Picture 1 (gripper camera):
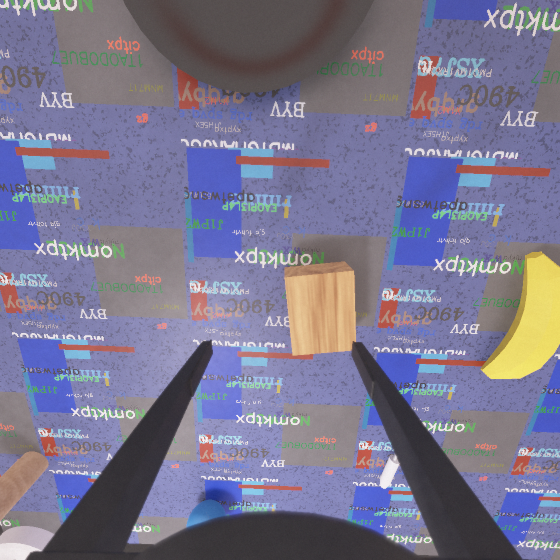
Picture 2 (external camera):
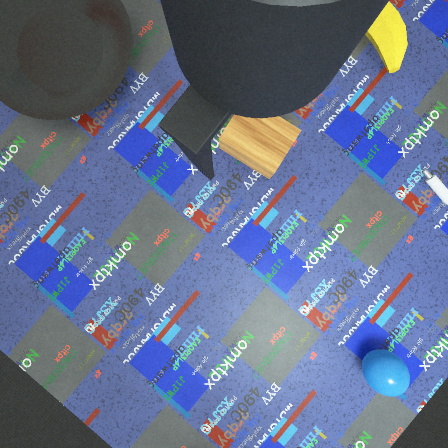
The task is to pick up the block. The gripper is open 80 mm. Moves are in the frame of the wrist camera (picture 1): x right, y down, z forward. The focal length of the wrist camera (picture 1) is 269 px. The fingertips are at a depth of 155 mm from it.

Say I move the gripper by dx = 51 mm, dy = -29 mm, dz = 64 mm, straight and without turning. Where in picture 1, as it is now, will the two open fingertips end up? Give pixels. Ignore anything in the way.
(294, 291) and (393, 292)

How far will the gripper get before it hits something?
About 75 mm
